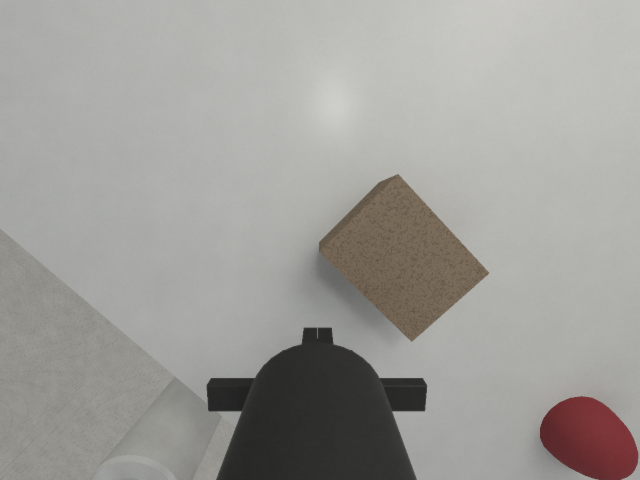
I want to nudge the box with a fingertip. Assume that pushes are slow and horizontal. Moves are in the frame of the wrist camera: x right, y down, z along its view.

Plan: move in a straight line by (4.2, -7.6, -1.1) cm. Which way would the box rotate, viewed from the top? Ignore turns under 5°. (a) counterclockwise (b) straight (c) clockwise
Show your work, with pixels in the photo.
The push goes from (317, 335) to (374, 238).
In the photo, it goes mostly up.
The center of mass is at (394, 255). Projected to the push's height, it's at (399, 259).
The push's line passes left of the center of mass.
Pushing up, left of the center of mass, turns it clockwise.
Answer: c

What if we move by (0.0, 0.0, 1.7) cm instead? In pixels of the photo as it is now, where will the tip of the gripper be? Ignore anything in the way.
(317, 326)

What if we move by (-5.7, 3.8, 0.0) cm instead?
(245, 383)
